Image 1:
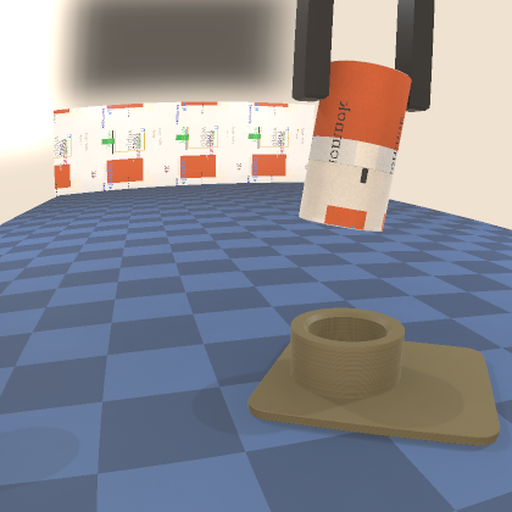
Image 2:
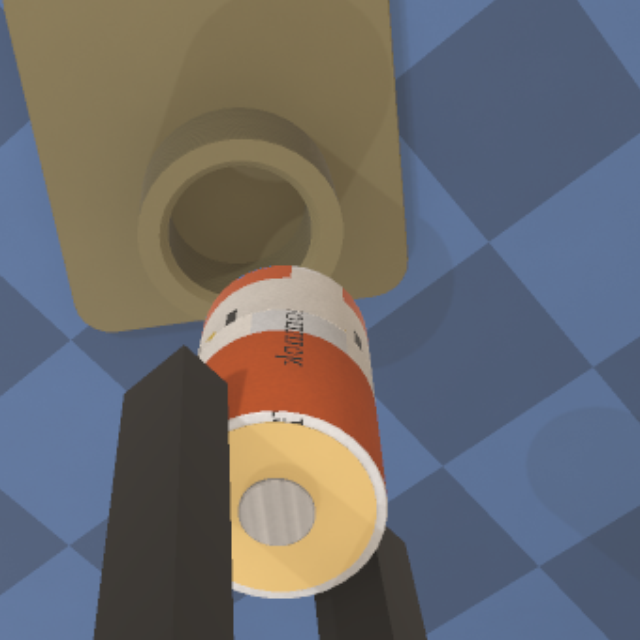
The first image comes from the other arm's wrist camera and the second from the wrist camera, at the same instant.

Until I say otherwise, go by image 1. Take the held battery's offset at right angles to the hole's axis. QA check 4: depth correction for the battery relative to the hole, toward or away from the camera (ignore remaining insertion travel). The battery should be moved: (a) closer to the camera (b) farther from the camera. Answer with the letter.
b
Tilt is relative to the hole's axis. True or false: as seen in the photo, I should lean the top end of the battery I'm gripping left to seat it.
True
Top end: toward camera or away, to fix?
toward
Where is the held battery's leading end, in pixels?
(340, 223)
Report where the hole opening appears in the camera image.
(347, 325)
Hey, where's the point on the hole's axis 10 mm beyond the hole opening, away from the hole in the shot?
(349, 302)
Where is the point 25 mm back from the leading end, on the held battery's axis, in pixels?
(352, 160)
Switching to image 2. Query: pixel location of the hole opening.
(240, 236)
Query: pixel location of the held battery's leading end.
(284, 341)
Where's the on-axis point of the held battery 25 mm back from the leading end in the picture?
(281, 398)
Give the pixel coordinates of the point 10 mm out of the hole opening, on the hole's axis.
(241, 255)
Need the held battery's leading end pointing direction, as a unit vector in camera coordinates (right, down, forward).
[0.08, -0.38, 0.92]
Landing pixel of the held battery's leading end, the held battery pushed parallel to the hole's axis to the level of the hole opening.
(271, 247)
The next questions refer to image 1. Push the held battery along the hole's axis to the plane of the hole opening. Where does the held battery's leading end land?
(335, 329)
